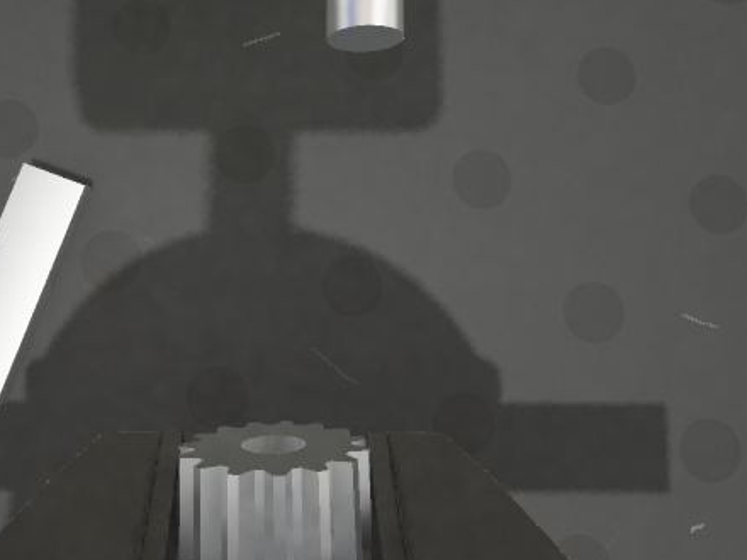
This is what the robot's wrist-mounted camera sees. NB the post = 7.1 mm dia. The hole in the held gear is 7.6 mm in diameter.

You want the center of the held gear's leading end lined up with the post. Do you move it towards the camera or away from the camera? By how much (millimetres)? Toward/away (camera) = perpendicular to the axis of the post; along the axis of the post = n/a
16.2 mm towards
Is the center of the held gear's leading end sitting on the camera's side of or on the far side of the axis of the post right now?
Far side
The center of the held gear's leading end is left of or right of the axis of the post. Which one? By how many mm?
9.5 mm left
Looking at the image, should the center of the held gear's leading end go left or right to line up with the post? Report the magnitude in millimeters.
9.5 mm right
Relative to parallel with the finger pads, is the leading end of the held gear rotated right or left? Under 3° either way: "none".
none
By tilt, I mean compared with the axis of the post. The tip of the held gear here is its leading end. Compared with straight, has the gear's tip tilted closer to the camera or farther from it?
Farther from the camera.
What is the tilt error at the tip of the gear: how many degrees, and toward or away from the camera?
4.9° away from the camera
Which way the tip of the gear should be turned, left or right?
It should be turned to the right.
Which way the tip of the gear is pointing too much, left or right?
It points too much to the left.
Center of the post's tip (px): [365, 39]
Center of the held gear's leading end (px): [273, 444]
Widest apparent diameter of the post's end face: 76 px
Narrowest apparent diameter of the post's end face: 27 px
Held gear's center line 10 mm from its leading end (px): [275, 537]
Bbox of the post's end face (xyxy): [327, 24, 403, 51]
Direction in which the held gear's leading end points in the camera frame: [-0.02, -0.98, 0.18]
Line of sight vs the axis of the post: 70.1°
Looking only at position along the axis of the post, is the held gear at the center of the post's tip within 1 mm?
No
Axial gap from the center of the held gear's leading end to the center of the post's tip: 42.6 mm
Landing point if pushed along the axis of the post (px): [275, 87]
